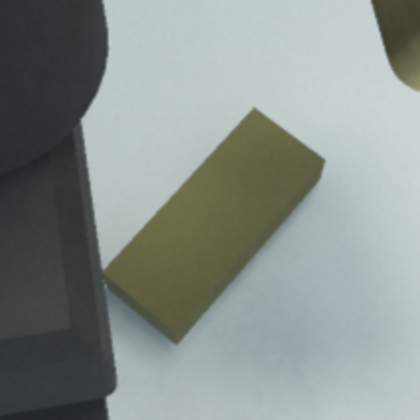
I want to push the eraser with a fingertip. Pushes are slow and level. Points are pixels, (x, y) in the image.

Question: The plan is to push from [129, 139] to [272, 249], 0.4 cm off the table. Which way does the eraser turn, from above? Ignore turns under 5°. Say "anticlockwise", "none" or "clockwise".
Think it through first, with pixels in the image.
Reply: In the image, it goes mostly right.
The center of mass is at [216, 223].
The push's line passes above the center of mass.
Pushing right, above the center of mass, turns it clockwise.
Answer: clockwise
